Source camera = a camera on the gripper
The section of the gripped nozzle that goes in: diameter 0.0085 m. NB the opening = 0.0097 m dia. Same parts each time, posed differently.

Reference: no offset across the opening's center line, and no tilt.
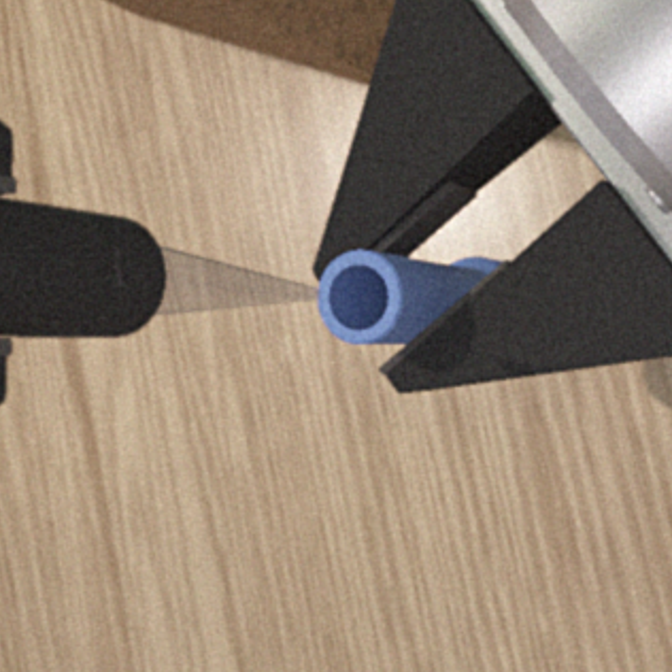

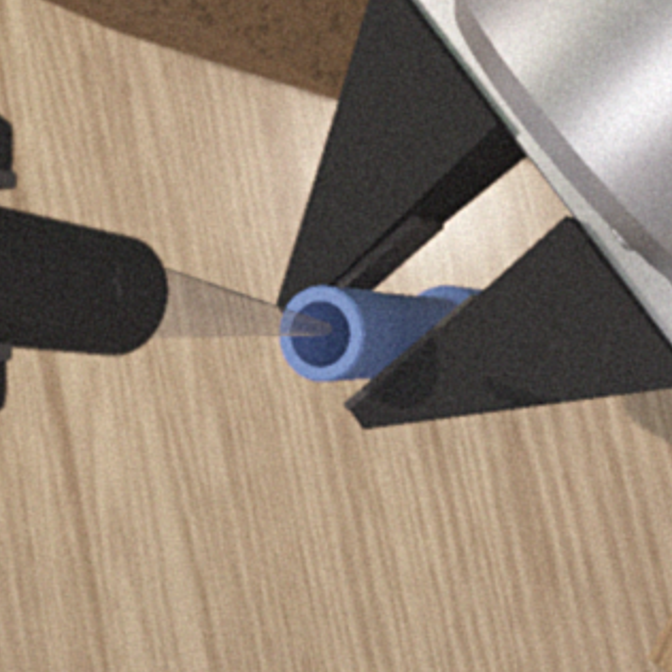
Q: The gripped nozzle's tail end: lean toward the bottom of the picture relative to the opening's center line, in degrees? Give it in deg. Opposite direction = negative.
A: -5

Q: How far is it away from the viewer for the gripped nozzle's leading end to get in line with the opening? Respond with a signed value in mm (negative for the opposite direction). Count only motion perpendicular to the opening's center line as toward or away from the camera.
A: 6.1

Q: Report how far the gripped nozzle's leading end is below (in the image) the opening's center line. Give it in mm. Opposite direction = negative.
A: -0.7
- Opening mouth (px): (320, 334)
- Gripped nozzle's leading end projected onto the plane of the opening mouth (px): (358, 329)

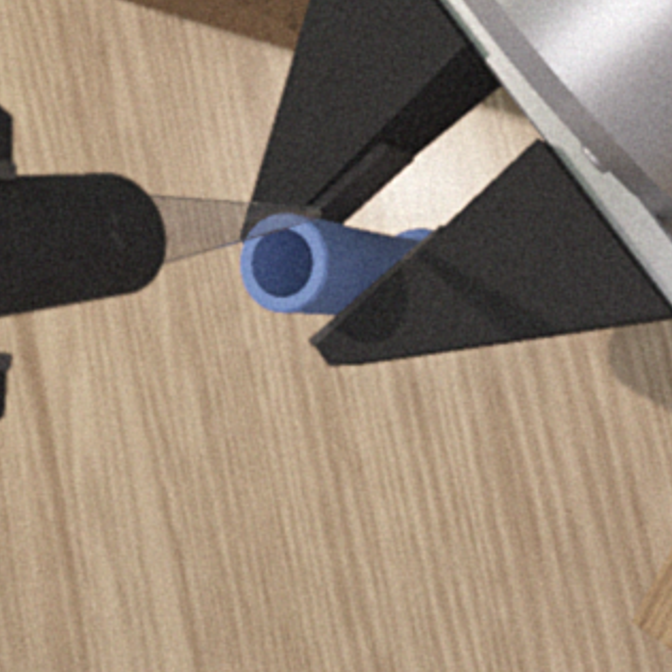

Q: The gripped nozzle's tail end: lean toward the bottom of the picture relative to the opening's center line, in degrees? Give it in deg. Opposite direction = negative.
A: 10

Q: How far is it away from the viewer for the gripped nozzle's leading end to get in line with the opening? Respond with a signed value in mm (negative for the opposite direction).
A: 5.7

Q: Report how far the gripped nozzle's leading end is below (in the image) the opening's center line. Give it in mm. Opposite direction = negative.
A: -7.5
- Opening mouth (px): (282, 263)
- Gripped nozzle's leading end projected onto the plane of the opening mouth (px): (326, 215)

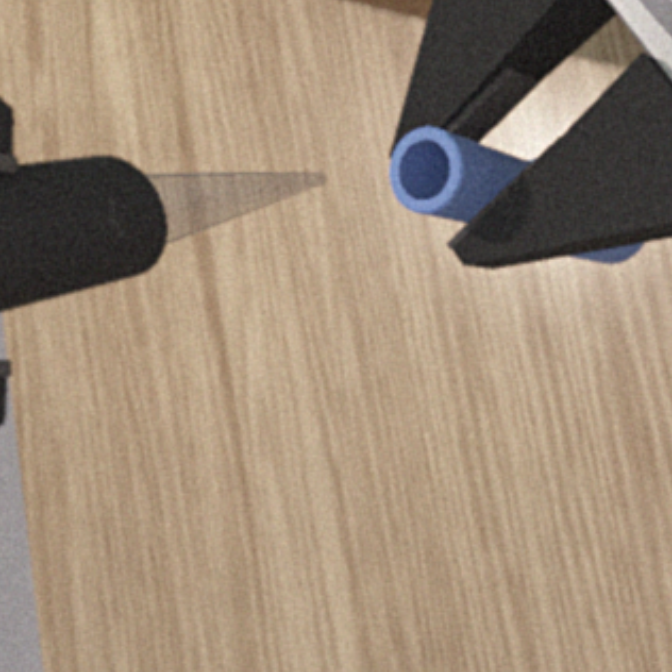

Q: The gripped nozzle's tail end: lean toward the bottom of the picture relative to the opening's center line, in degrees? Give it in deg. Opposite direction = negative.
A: 14

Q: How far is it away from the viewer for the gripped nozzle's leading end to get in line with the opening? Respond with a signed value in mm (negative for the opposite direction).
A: 3.9

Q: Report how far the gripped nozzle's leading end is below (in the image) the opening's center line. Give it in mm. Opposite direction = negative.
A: 4.8
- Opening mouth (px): (424, 170)
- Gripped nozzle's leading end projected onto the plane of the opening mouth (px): (437, 205)

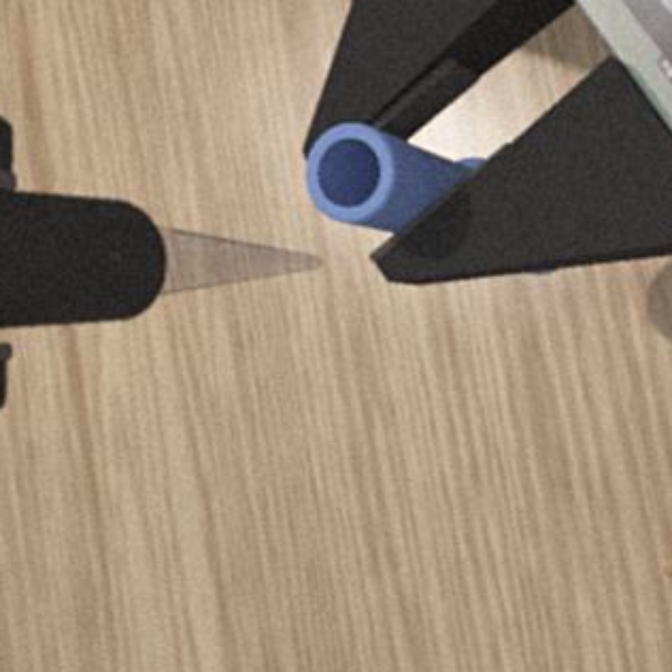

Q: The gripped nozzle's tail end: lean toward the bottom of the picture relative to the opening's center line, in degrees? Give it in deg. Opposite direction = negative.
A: 4

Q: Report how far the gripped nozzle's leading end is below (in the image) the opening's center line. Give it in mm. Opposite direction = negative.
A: 12.9
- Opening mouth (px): (348, 172)
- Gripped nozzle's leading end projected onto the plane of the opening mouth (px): (330, 264)

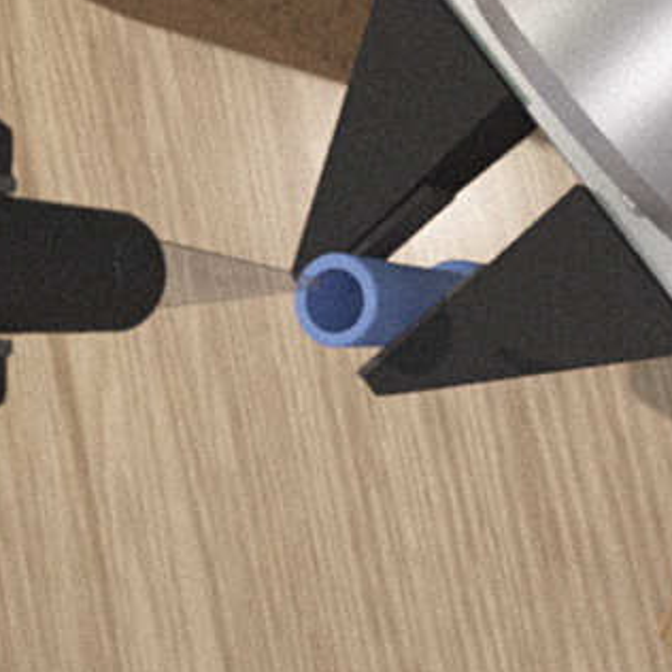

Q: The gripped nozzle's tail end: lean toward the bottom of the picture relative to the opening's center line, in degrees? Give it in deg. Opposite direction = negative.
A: 1

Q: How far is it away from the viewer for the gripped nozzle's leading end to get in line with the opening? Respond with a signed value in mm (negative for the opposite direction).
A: 3.5

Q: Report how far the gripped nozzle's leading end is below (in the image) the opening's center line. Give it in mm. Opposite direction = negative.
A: -2.2
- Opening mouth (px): (334, 300)
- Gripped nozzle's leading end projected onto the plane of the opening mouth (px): (357, 287)

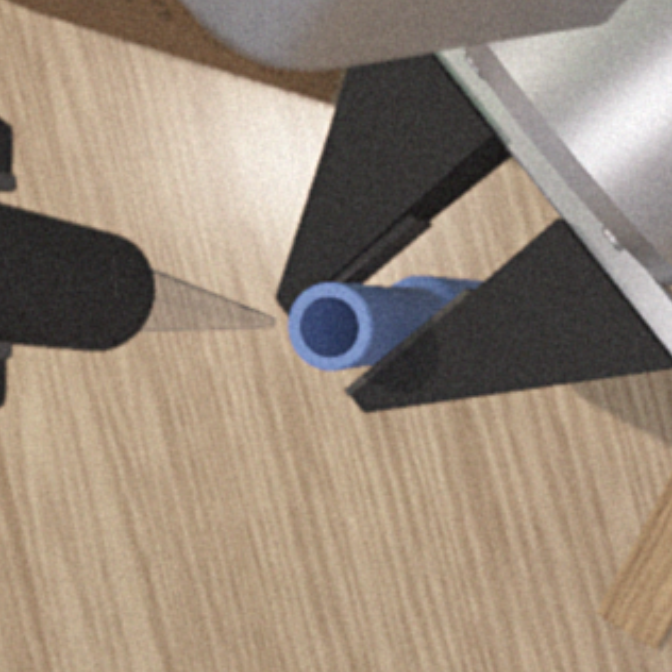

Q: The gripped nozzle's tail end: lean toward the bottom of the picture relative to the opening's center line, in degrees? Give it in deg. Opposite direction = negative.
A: -6

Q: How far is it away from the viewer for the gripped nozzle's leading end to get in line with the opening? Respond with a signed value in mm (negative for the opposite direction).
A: 1.1

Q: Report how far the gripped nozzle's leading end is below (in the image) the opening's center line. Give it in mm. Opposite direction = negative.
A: -1.0
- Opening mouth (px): (329, 327)
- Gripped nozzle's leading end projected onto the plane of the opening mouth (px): (335, 320)

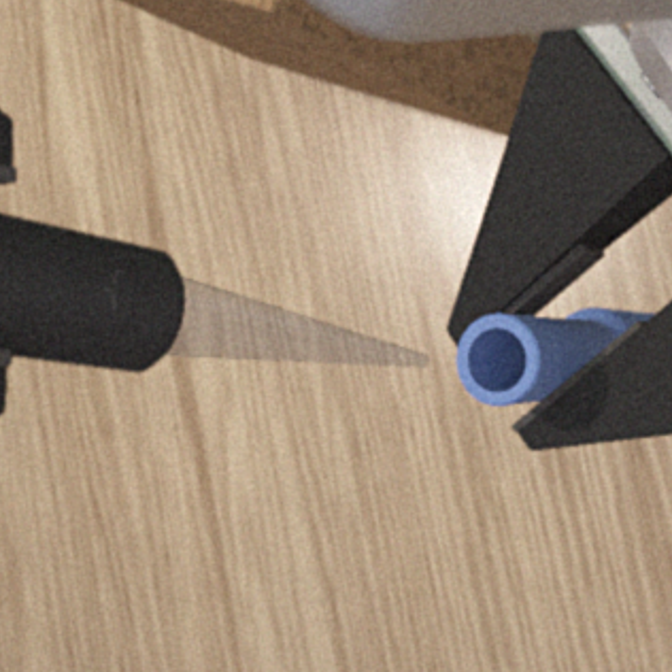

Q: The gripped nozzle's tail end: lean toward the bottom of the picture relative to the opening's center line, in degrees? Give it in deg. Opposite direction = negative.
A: -9

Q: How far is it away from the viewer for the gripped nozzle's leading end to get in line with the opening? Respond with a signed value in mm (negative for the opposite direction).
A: 1.4

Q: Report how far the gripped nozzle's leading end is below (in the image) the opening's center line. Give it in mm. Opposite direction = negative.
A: -0.2
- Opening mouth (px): (496, 360)
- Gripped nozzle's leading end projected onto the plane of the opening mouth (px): (505, 358)
